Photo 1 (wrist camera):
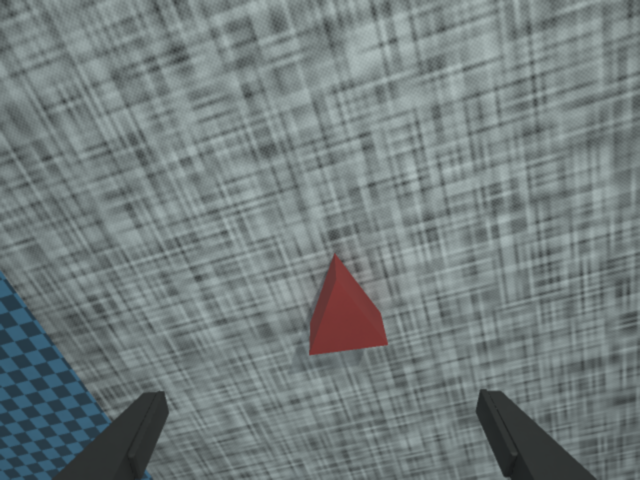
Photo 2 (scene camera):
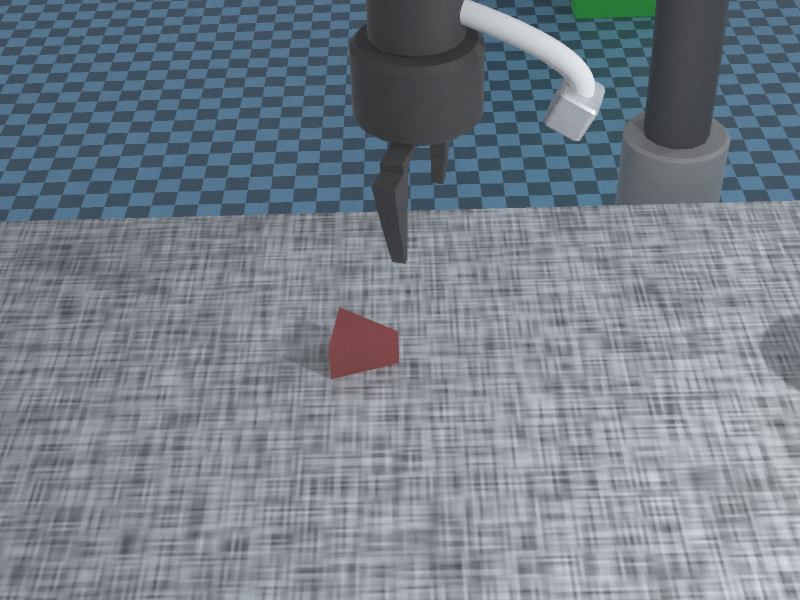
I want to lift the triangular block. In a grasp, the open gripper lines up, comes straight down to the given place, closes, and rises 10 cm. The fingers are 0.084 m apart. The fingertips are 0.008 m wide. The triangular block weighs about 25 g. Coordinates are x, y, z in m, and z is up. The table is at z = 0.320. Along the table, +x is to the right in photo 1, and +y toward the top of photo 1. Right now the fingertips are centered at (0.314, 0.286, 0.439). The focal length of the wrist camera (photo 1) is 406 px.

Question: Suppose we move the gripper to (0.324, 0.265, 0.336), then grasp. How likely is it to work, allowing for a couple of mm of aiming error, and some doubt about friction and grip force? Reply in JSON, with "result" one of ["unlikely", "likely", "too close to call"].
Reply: {"result": "too close to call"}

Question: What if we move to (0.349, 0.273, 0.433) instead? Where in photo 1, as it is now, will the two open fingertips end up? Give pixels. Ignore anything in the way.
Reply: (298, 416) and (580, 415)

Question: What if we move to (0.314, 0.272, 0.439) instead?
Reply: (174, 436) and (469, 434)

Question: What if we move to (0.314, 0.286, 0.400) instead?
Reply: (204, 316) and (438, 315)
